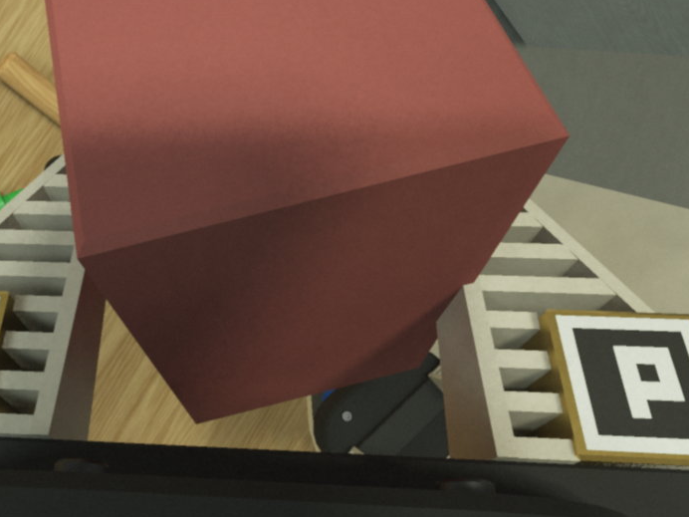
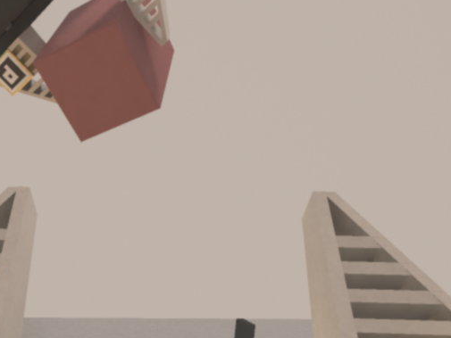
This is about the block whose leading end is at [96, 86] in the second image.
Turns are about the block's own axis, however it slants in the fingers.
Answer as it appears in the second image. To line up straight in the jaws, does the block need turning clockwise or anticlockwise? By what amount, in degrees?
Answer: Anticlockwise, 16 degrees
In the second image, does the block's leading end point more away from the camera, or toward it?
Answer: Toward
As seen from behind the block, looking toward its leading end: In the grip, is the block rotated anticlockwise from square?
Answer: Yes
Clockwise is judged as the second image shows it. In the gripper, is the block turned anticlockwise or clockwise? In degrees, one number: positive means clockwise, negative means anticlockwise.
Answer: 16
